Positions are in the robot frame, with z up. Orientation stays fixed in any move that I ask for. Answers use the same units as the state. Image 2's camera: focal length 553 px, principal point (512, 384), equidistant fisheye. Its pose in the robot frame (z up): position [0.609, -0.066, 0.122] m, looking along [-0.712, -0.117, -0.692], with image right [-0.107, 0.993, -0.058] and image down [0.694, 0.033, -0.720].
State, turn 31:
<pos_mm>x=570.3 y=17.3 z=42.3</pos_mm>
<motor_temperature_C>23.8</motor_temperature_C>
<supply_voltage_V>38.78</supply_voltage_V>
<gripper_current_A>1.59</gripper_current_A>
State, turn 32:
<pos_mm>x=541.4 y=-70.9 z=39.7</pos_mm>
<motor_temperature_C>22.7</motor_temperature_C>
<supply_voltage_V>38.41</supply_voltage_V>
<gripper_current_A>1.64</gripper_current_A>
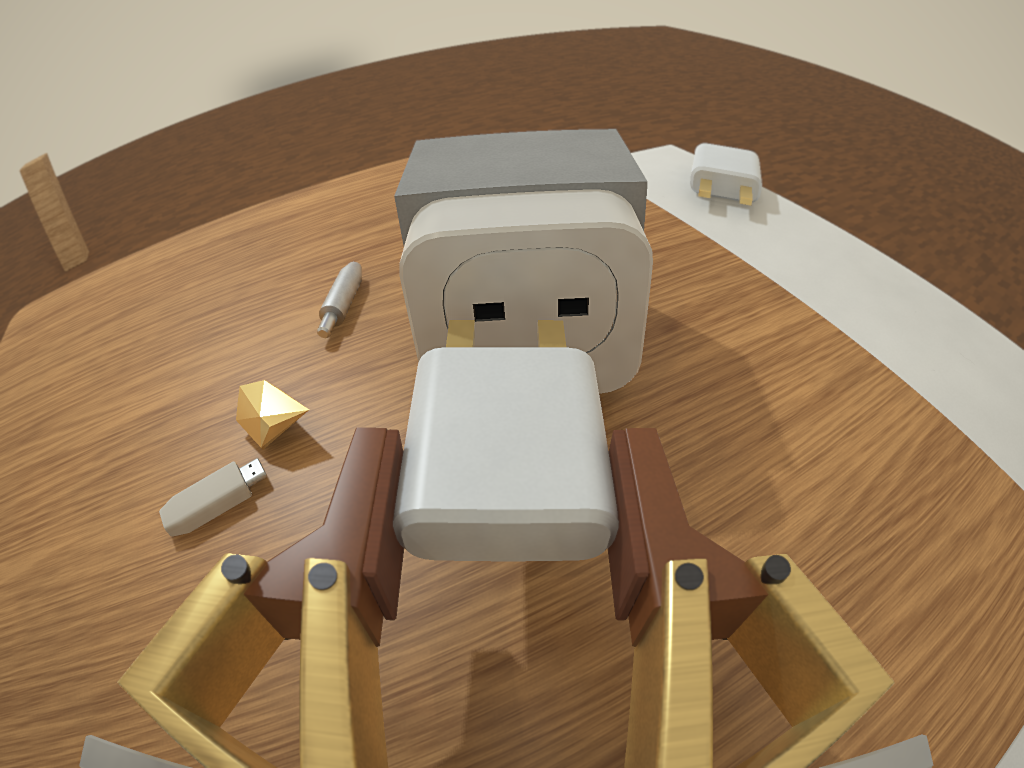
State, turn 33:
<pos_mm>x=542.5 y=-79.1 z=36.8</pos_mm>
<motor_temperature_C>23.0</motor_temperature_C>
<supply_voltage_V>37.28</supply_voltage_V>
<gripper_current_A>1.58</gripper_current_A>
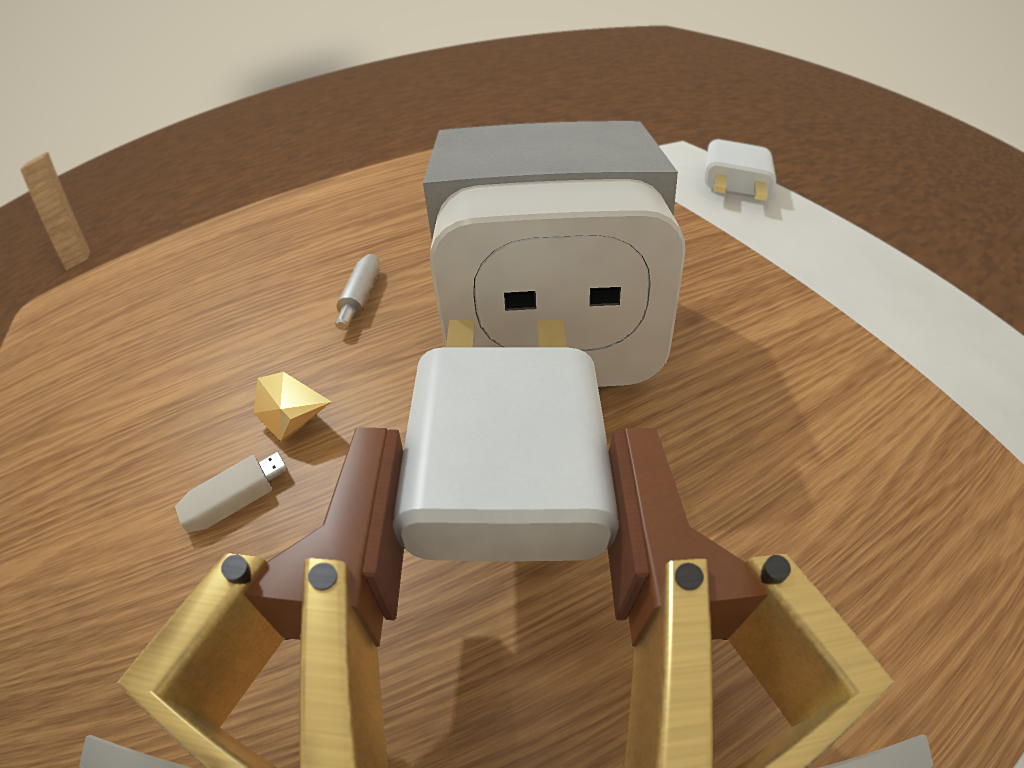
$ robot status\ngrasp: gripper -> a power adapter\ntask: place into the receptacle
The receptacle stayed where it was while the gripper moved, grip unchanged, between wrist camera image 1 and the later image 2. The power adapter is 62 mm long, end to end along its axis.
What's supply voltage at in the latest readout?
37.28 V
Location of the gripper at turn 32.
x=541.4 y=-70.9 z=39.7
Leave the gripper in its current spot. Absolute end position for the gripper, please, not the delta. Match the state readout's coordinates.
x=542.5 y=-79.1 z=36.8
